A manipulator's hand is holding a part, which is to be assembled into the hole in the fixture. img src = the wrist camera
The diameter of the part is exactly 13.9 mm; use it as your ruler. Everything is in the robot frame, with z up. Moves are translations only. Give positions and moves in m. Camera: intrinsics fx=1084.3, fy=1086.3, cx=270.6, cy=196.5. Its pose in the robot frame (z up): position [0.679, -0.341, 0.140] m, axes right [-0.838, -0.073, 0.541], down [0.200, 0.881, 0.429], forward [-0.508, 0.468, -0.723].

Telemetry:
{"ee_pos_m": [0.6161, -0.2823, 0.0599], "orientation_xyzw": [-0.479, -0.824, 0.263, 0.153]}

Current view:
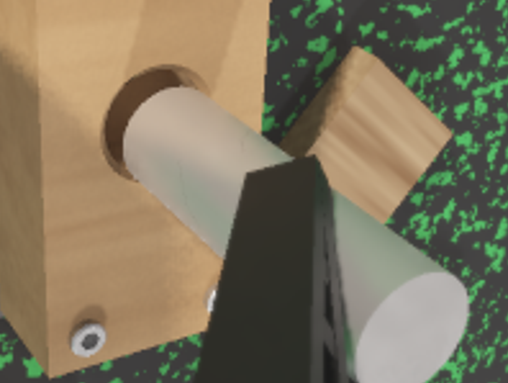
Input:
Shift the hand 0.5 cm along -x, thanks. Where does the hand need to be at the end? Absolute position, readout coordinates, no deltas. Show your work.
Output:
Now at [0.6161, -0.2823, 0.0599]
Move by [-0.0050, 0.0000, 0.0000]
x: 0.6161 - 0.0050 = 0.6111
y: -0.2823 + 0.0000 = -0.2823
z: 0.0599 + 0.0000 = 0.0599
=> [0.6111, -0.2823, 0.0599]
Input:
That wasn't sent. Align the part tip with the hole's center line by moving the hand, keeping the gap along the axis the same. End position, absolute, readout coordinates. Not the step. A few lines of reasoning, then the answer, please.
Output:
Now at [0.6161, -0.2823, 0.0599]
Move by [-0.0001, -0.0002, 0.0000]
x: 0.6161 - 0.0001 = 0.6160
y: -0.2823 - 0.0002 = -0.2825
z: 0.0599 + 0.0000 = 0.0599
=> [0.6160, -0.2825, 0.0599]
